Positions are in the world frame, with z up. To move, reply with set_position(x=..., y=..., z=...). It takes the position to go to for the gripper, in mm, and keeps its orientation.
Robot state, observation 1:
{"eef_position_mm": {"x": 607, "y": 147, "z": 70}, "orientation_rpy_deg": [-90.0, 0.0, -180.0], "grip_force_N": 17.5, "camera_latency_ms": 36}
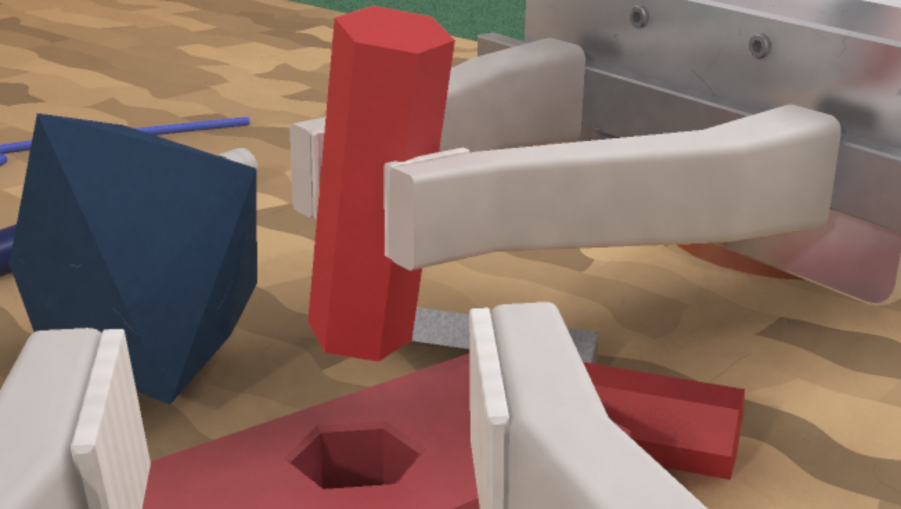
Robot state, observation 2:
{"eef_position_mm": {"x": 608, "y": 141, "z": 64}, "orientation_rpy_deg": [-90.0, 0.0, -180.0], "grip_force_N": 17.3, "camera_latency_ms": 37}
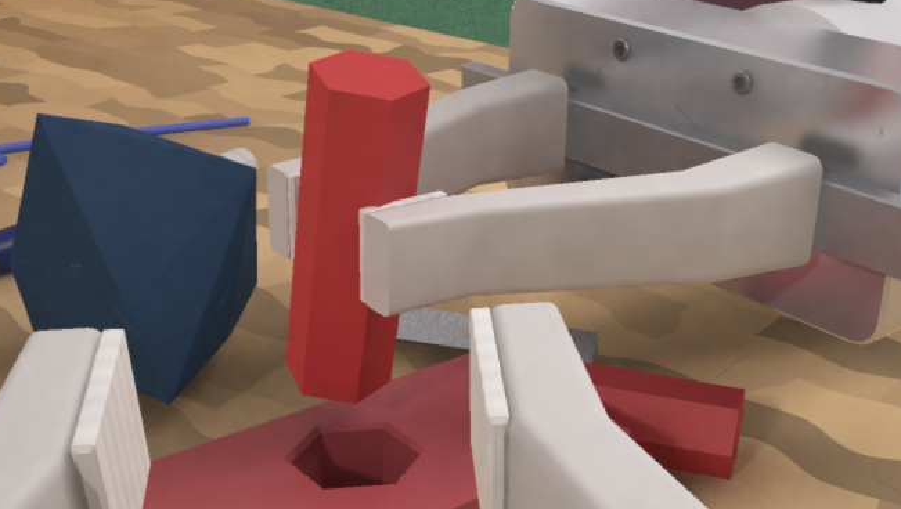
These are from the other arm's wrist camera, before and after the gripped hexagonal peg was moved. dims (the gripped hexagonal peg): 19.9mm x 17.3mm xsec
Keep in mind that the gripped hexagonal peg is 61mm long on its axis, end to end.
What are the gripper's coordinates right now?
{"x": 608, "y": 141, "z": 64}
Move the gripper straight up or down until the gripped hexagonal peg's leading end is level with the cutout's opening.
set_position(x=608, y=141, z=55)
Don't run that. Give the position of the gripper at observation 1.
{"x": 607, "y": 147, "z": 70}
